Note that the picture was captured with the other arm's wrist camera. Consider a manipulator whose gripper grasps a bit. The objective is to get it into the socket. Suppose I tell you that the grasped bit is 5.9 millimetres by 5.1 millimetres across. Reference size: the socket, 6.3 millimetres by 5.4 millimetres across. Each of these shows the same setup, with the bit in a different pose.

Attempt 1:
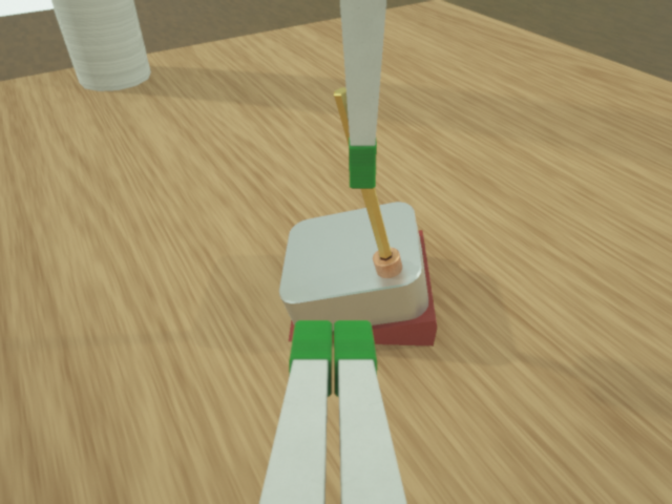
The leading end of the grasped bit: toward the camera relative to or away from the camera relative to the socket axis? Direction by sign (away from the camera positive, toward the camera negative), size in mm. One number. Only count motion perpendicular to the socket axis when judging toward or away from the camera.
0.0

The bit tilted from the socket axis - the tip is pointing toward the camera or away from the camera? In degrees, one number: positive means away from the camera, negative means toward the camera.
0

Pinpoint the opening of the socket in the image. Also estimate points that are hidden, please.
(385, 255)

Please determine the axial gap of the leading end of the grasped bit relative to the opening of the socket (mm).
0.7

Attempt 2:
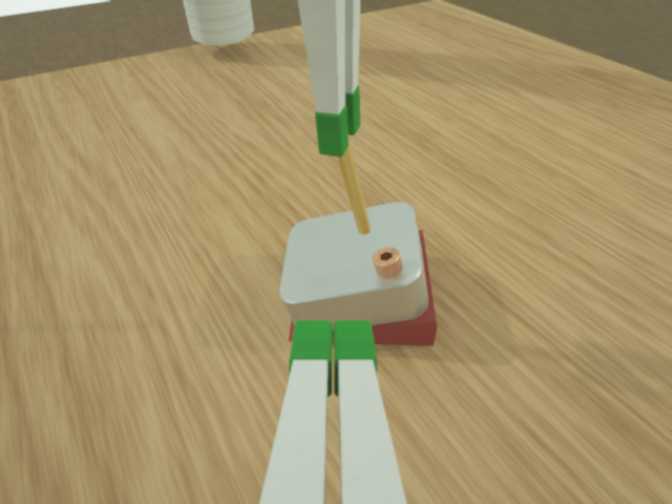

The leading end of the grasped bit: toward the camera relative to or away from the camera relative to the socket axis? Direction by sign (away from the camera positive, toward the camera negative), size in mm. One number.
+6.7

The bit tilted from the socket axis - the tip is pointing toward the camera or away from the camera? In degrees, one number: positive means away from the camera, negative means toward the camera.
-6

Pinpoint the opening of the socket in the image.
(385, 255)

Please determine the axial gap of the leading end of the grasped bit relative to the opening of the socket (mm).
10.7
